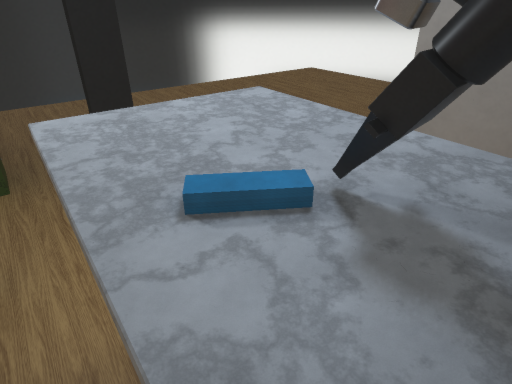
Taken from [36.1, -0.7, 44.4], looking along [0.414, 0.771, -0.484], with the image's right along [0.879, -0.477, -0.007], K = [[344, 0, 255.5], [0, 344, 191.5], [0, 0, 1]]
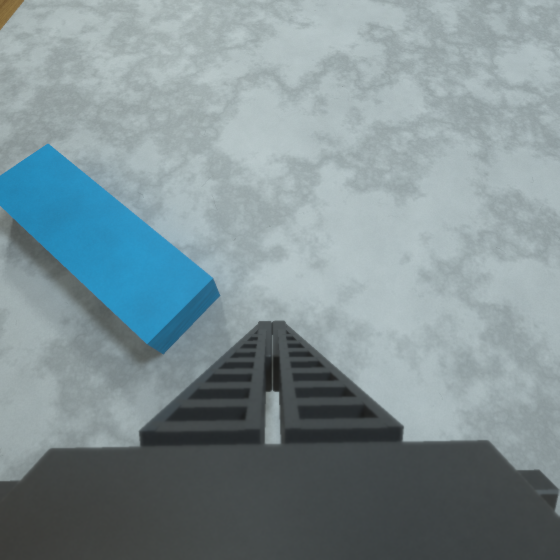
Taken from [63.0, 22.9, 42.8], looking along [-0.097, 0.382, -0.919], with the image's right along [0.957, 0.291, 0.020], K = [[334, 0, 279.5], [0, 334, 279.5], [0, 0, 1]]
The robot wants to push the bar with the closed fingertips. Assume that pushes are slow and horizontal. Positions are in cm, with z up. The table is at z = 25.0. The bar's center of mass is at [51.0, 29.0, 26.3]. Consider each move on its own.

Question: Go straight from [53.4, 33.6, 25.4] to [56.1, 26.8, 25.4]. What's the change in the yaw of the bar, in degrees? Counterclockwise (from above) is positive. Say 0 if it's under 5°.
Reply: -28

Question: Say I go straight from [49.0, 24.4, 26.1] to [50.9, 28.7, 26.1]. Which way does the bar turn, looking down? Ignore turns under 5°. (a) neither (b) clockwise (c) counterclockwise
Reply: a

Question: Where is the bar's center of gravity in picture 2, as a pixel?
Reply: [102, 242]
